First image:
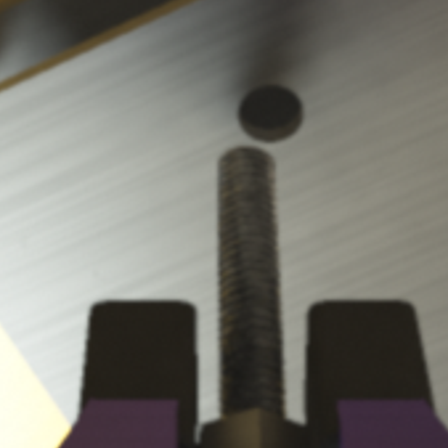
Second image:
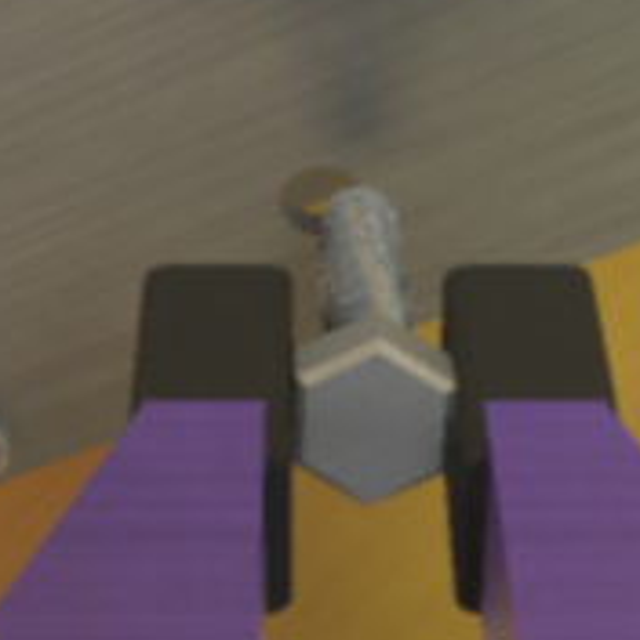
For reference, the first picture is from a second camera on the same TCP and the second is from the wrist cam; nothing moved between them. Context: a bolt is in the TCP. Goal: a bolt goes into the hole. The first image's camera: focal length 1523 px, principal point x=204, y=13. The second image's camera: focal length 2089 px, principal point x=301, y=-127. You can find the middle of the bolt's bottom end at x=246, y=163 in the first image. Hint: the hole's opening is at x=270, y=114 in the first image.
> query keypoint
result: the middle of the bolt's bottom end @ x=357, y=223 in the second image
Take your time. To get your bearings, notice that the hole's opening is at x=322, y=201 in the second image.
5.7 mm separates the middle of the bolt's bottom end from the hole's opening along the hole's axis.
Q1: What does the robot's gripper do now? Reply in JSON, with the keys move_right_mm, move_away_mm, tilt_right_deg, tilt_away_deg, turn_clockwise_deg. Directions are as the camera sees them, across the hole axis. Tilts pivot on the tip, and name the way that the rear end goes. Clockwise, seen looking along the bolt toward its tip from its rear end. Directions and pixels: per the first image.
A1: {"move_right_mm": 2.9, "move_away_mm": -2.1, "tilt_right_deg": 3, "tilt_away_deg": -19, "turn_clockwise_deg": 0}
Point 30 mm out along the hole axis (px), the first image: x=289, y=287
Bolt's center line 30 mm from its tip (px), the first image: x=253, y=432
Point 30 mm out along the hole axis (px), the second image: x=319, y=481
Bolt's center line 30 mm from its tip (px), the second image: x=370, y=387
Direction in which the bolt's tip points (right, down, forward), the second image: [0.00, -0.17, 0.99]
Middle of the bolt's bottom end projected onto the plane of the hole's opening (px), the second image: x=357, y=177
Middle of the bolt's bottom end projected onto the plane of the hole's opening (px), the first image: x=243, y=134
